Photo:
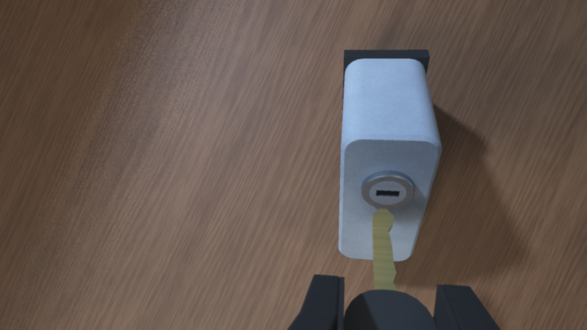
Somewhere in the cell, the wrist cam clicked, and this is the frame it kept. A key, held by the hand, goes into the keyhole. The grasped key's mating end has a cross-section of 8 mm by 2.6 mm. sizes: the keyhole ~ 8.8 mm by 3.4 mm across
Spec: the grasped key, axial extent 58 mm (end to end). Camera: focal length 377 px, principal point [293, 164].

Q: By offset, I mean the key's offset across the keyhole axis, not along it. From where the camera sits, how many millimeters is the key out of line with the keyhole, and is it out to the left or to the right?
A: 2.2 mm, to the left

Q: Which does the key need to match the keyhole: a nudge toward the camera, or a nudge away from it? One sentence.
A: It needs a nudge away from the camera.
